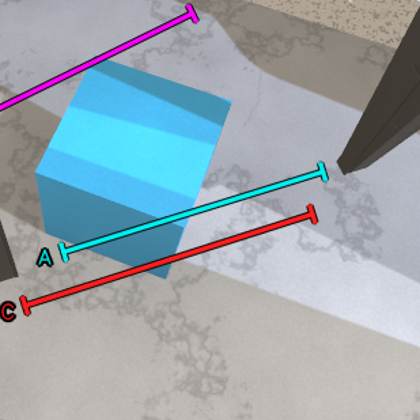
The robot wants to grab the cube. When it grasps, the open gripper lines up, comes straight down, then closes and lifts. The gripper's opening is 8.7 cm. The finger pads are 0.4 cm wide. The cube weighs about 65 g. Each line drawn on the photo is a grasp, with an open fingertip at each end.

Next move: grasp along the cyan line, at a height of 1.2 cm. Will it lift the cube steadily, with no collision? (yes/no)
no
